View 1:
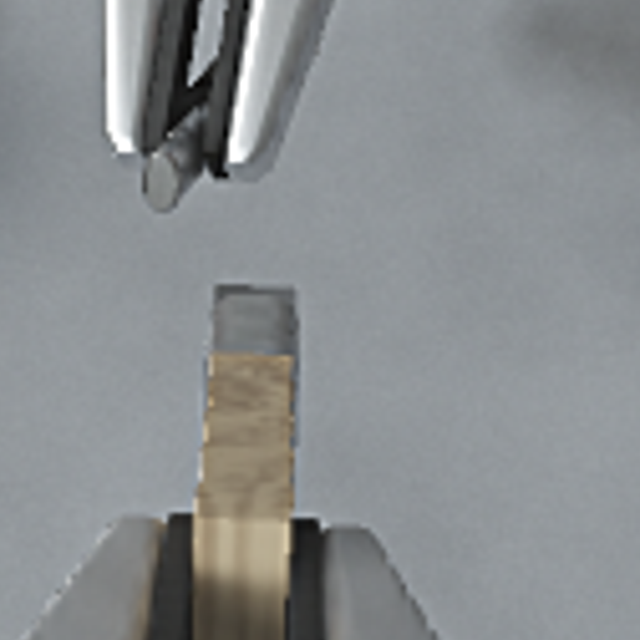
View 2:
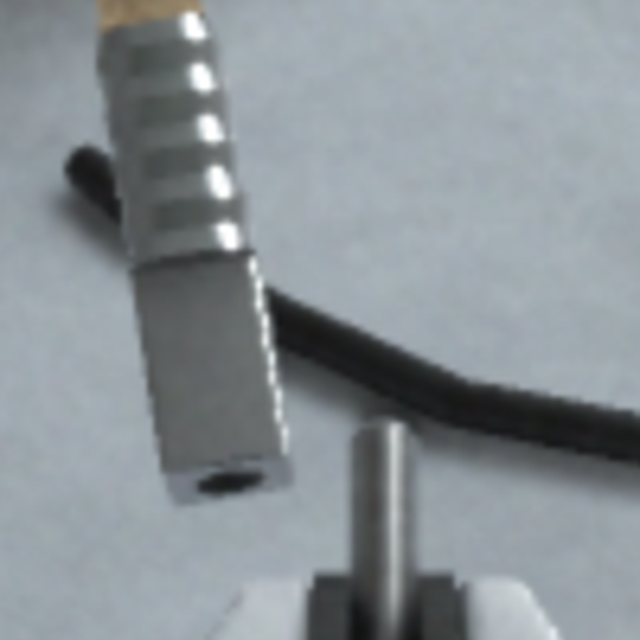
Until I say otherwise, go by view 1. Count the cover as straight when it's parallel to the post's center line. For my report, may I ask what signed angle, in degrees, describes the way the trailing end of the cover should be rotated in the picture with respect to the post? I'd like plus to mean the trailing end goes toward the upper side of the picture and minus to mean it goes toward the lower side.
-4°
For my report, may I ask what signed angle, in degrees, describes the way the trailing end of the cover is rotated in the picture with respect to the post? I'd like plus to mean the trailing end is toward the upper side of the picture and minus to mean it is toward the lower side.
+4°
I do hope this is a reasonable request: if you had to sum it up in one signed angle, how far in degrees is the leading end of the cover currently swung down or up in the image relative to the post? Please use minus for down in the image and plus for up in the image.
-4°
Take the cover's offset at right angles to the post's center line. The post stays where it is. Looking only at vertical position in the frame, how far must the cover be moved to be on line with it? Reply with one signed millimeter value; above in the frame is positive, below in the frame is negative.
+16.4 mm
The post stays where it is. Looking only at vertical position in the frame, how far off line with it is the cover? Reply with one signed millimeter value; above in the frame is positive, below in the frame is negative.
-16.4 mm
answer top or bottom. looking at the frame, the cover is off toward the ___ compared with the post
bottom
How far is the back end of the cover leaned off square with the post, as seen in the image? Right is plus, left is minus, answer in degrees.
10°
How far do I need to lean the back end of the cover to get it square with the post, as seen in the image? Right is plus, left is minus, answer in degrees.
-10°
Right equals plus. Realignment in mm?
-10.2 mm
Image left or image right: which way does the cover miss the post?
Image right
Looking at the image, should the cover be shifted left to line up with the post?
Yes
